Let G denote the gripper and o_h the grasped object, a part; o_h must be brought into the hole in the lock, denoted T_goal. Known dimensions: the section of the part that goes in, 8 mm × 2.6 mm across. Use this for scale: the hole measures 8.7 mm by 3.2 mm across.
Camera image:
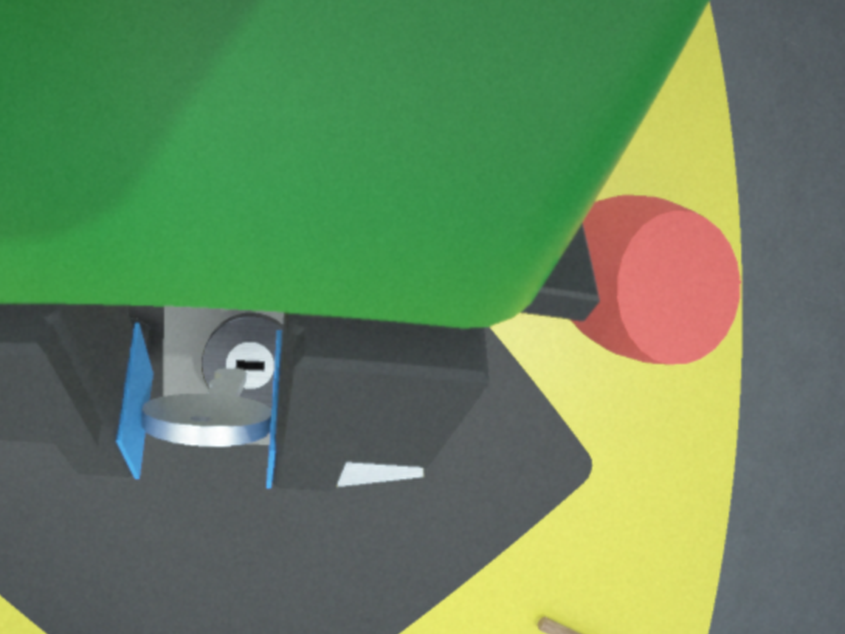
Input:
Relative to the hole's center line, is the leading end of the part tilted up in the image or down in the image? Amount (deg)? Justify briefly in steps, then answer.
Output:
Leading end at (232, 372)
50 mm back along its center line: (203, 423)
If it were straight, that would be at (216, 434)
The difference has a component of 10.2 px up in the image
At about 4.87 px/mm, that's 10.2 / 4.87 = 2.1 mm
Its back end leans asin(2.1 / 50) = 2° that way, so its leading end points down in the image
=> Down, 2°

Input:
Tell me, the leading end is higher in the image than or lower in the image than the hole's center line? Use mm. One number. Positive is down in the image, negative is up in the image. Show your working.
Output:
Leading end at (232, 372), hole at (250, 365)
Gap along the axis ≈ 20.2 mm
Pushed straight in, it lands at (237, 356)
Its miss has a component of 8.9 px up in the image
Scale that way ≈ 3.32 px/mm
Offset = 8.9 / 3.32 = 2.7 mm
=> -2.7

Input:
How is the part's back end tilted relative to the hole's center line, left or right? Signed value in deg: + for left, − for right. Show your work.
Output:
Leading end at (232, 372)
50 mm back along its center line: (203, 423)
If it were straight, that would be at (216, 434)
The difference has a component of 12.5 px left
At about 5.11 px/mm, that's 12.5 / 5.11 = 2.4 mm
Its back end leans asin(2.4 / 50) = 3° that way, so its leading end points right
=> 3

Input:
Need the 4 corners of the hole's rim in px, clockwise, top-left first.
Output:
(235, 359), (265, 361), (264, 371), (235, 370)
